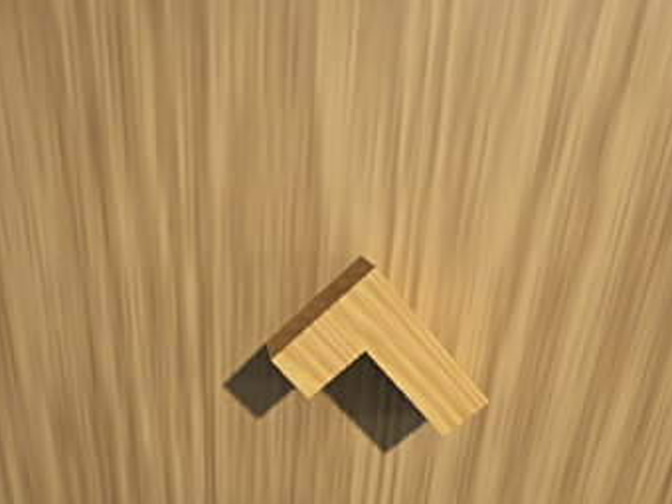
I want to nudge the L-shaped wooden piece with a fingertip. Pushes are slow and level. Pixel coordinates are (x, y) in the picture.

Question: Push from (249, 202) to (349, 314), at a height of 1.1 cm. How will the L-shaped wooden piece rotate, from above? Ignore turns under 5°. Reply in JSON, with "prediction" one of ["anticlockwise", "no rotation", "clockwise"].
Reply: {"prediction": "no rotation"}
